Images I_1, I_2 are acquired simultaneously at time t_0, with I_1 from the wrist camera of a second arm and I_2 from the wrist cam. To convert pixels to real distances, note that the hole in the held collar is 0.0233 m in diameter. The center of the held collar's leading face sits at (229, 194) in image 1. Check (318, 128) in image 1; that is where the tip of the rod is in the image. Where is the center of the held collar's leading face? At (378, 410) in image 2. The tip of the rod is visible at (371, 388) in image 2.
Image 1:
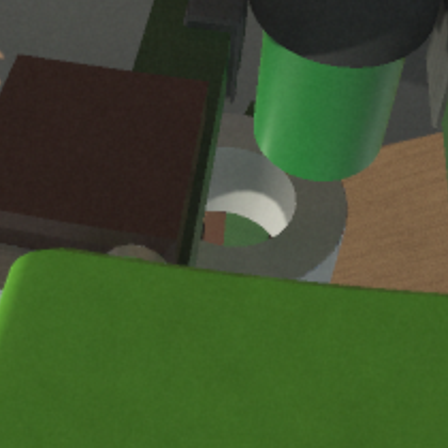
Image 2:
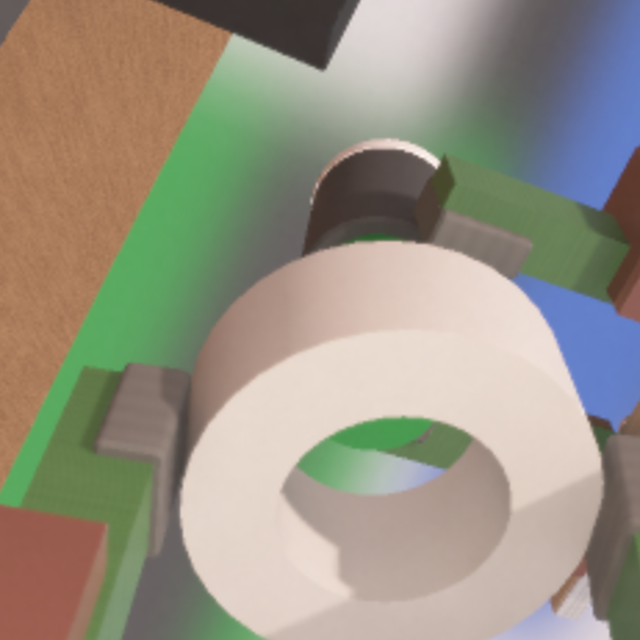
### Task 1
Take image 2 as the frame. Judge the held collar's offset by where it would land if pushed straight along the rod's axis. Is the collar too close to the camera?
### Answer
Yes.
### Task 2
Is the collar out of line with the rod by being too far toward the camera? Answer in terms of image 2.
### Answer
Yes
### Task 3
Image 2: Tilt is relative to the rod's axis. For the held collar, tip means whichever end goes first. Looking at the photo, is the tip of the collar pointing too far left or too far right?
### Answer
It's pointing too far left.
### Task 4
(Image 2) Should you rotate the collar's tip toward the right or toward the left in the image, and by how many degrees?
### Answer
Toward the right, 7°
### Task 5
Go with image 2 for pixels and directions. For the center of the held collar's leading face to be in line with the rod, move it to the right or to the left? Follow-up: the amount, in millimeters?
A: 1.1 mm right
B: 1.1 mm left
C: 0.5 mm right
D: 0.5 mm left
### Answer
B
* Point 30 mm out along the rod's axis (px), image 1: (298, 232)
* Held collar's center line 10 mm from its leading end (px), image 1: (224, 230)
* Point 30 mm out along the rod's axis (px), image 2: (359, 527)
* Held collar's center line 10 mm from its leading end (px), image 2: (386, 464)
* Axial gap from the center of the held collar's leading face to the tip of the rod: 25.6 mm
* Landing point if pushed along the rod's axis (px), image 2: (385, 302)
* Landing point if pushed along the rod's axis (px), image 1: (238, 101)
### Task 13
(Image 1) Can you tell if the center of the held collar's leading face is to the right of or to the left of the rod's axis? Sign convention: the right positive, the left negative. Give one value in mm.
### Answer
-12.8
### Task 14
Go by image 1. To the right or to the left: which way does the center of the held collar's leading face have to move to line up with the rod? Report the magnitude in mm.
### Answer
12.8 mm right
